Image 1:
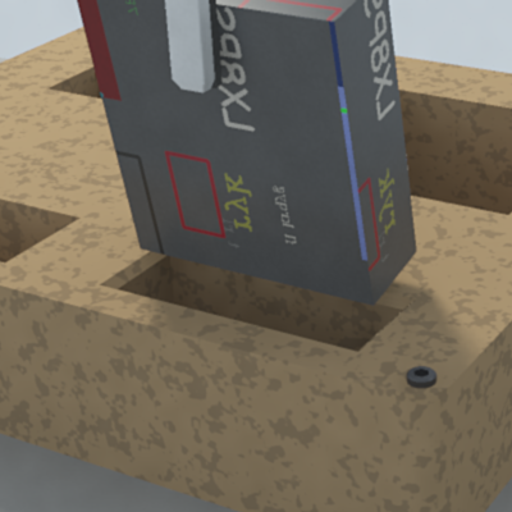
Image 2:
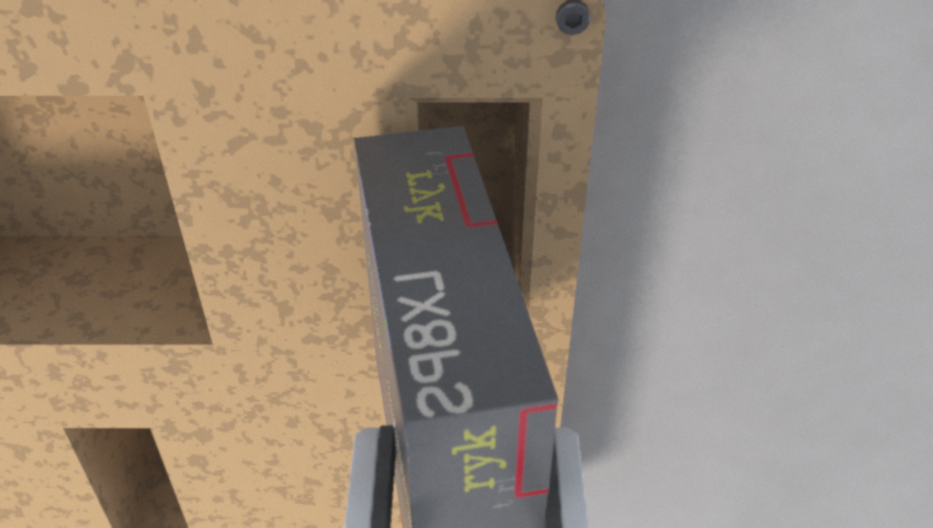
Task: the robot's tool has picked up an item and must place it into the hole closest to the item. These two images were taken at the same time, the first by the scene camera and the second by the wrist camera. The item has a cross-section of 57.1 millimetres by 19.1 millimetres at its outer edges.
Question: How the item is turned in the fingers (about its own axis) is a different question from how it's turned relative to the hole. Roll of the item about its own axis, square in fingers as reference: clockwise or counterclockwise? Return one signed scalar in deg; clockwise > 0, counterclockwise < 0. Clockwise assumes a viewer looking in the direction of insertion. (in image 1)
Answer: 0
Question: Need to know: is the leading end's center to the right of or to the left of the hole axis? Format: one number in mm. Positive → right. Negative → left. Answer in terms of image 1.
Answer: 5
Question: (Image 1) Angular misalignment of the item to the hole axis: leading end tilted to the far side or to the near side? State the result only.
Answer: far side
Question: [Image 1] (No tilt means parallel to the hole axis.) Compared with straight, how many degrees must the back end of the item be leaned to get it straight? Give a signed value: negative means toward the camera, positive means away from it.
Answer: +9°
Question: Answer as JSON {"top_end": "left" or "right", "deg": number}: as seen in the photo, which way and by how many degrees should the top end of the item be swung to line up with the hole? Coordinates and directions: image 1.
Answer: {"top_end": "right", "deg": 6}
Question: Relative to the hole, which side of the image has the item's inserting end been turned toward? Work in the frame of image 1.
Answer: Right
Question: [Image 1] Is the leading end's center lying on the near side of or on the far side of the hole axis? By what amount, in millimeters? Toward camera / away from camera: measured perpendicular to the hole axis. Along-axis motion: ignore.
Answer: far side, 10 mm
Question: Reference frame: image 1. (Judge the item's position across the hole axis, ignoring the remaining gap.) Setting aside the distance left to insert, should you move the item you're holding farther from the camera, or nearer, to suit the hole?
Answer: Nearer
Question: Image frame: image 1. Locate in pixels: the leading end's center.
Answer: [275, 250]
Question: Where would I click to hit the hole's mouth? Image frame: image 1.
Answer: [255, 291]
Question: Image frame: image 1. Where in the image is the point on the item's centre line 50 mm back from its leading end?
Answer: [236, 38]
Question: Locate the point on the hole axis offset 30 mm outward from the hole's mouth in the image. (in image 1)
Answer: [246, 156]
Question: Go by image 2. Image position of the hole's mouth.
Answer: [472, 235]
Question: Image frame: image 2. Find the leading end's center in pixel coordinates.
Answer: [415, 255]
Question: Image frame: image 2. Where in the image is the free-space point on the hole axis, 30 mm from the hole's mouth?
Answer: [473, 347]
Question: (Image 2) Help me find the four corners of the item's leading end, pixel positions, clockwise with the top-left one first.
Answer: [353, 137], [463, 125], [463, 348], [376, 361]
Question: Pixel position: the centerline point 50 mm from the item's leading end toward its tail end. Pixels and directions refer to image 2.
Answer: [463, 466]
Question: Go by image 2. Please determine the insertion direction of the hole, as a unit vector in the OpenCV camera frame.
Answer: [0.00, -0.67, 0.74]
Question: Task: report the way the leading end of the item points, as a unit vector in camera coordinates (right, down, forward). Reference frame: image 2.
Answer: [-0.19, -0.65, 0.73]
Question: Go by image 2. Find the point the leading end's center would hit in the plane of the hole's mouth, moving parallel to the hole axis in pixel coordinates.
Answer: [416, 242]
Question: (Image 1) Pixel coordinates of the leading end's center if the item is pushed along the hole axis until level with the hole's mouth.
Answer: [276, 268]
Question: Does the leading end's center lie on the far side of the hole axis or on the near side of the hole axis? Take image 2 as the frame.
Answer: far side
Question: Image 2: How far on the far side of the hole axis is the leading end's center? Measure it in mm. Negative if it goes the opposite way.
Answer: 2
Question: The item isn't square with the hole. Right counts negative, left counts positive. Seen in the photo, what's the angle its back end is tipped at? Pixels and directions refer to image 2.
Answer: -11°
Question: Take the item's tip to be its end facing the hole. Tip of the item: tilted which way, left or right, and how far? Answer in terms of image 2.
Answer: 11° to the left
